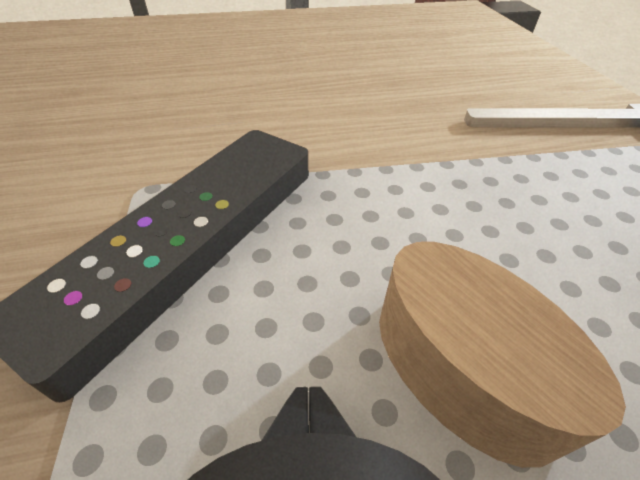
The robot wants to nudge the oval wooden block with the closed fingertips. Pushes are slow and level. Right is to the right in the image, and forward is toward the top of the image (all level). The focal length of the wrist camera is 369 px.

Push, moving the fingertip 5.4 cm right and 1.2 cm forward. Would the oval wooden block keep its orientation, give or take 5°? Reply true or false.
true
